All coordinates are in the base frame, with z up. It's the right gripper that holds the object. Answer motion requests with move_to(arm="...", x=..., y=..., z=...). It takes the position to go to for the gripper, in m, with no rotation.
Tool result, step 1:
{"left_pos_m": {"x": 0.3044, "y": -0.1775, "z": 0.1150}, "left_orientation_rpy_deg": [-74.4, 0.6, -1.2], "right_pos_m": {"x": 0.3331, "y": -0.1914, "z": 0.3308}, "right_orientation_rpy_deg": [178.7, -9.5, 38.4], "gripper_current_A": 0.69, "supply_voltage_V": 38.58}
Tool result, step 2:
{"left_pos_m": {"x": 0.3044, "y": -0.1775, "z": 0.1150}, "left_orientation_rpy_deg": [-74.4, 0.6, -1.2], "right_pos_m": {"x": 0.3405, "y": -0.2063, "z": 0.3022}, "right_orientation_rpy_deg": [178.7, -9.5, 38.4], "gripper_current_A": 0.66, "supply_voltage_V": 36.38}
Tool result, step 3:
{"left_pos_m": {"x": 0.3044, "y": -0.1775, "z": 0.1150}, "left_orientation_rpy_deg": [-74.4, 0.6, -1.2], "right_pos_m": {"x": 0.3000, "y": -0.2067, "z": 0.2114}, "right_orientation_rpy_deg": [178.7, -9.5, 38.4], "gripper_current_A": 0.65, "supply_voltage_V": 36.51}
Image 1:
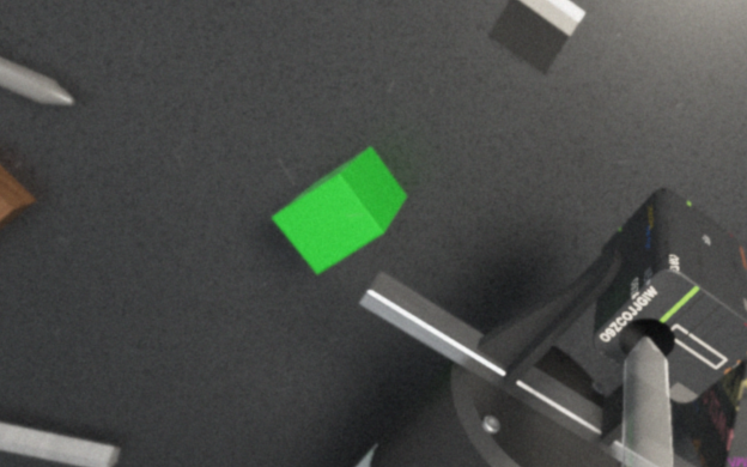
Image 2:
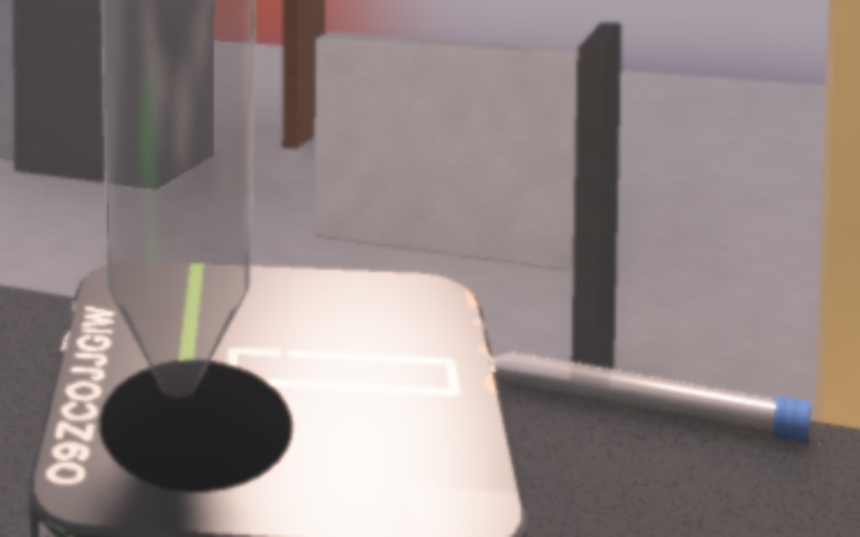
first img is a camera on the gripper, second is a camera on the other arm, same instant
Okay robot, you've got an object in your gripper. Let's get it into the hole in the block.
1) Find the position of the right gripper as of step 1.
{"x": 0.3331, "y": -0.1914, "z": 0.3308}
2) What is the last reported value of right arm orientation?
[178.7, -9.5, 38.4]
